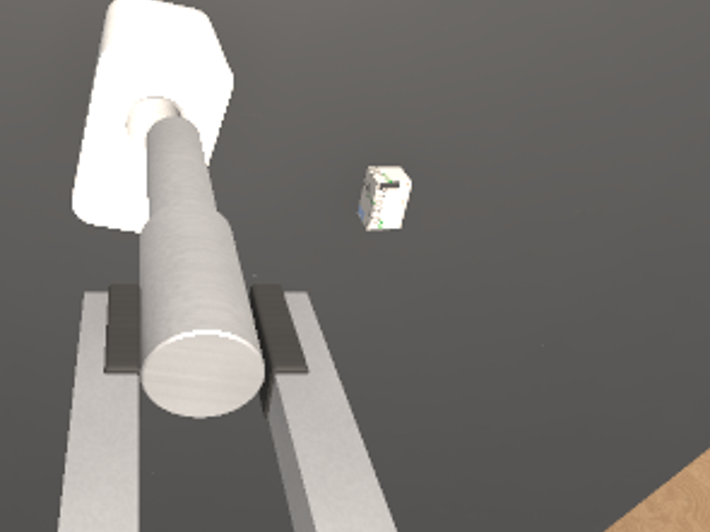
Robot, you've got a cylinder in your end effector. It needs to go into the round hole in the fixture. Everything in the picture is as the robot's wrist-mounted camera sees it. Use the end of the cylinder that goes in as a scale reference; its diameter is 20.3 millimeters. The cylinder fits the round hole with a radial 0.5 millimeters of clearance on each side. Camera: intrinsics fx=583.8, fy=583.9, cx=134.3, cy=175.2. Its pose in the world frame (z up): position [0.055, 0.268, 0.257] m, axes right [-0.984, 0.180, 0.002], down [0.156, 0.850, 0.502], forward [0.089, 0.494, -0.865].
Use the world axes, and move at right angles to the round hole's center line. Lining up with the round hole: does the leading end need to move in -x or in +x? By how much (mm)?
+x, 5.8 mm
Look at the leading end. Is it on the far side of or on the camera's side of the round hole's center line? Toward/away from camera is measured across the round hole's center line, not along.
far side
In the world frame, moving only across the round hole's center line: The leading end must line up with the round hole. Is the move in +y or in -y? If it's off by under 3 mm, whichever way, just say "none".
-y
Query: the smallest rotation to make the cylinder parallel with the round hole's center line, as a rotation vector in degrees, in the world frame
[0, 0, 0]
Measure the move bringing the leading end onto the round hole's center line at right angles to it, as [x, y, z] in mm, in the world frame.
[5.8, -5.9, 0.0]
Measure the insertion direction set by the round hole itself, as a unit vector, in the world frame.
[0.00, 0.00, -1.00]
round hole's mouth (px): (154, 127)
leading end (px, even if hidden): (172, 139)
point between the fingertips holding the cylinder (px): (193, 308)
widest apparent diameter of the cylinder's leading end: 44 px
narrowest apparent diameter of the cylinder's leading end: 39 px
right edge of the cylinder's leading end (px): (194, 136)
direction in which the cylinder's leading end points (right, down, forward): [0.00, -0.50, 0.87]
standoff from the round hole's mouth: 0.2 mm
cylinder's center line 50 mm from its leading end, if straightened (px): (182, 215)
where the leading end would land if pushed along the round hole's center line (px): (172, 138)
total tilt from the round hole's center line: 0 degrees
